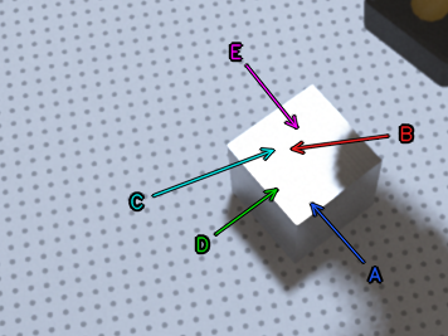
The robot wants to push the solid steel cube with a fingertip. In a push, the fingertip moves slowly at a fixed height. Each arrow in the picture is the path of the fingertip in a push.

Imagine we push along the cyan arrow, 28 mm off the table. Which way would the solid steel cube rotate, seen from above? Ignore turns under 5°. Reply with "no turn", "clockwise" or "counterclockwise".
clockwise
